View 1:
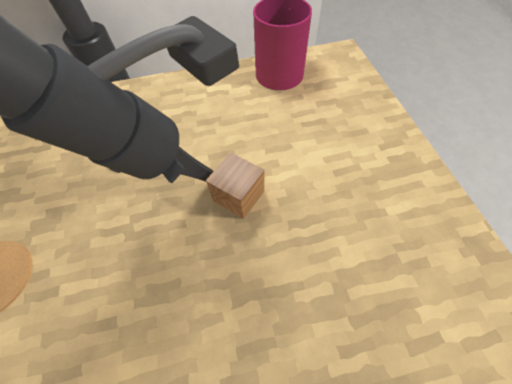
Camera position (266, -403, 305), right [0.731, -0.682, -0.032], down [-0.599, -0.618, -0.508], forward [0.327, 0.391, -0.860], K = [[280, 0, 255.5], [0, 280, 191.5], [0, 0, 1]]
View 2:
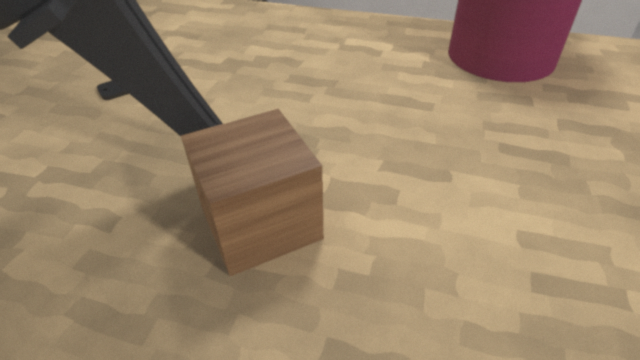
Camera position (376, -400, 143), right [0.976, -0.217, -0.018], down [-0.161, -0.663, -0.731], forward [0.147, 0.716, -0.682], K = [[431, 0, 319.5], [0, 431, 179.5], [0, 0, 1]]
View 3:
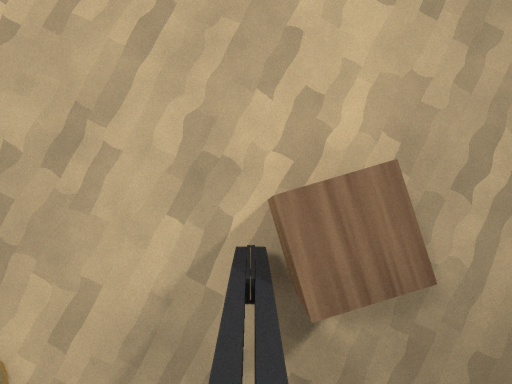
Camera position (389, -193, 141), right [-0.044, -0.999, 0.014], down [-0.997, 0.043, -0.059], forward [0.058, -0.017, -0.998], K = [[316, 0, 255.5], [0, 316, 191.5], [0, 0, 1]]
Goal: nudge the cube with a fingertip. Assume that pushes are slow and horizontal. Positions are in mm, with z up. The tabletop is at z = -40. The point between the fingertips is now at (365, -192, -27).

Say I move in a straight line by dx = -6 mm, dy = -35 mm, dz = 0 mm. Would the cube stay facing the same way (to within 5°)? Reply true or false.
false

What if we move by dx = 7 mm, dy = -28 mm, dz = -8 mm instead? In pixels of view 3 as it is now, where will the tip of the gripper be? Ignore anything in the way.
(300, 239)

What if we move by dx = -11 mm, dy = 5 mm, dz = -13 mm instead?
(243, 274)

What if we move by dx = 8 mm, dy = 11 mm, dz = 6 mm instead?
(229, 243)

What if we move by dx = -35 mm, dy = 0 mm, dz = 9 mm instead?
(253, 331)
